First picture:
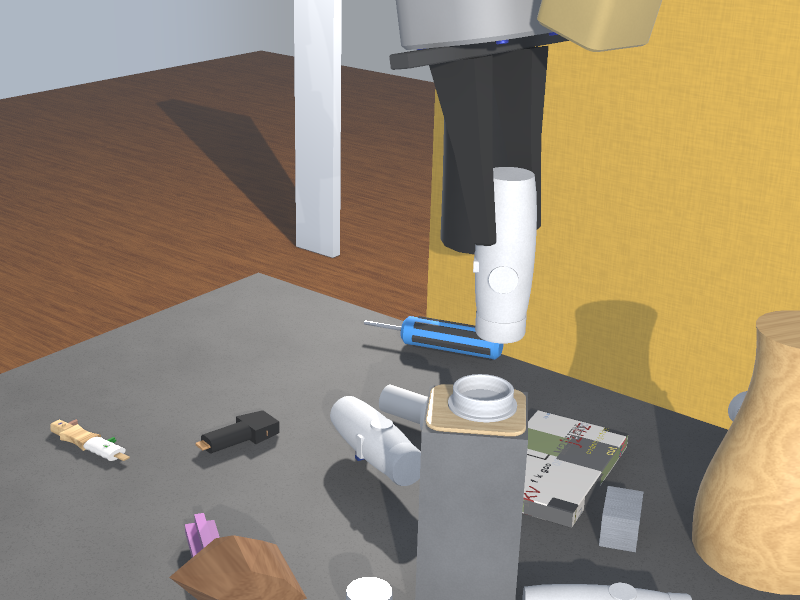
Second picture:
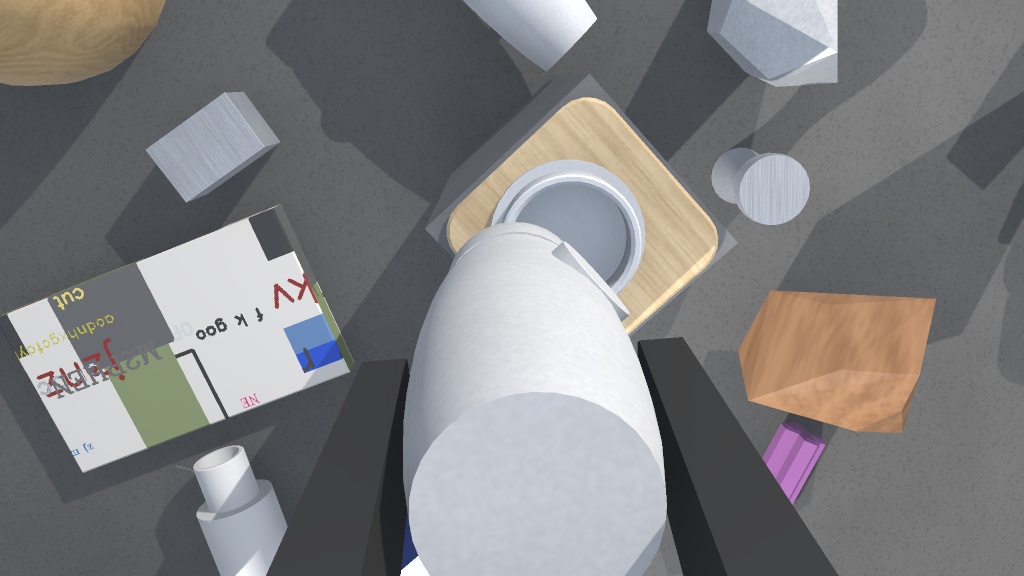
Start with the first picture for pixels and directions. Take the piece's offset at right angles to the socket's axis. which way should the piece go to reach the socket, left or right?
left
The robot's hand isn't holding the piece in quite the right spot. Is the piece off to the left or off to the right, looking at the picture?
It's off to the right.
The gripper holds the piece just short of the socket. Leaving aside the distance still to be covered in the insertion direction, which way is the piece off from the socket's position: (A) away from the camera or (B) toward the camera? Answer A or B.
A
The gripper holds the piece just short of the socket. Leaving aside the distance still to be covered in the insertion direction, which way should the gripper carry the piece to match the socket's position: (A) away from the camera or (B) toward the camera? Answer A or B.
B
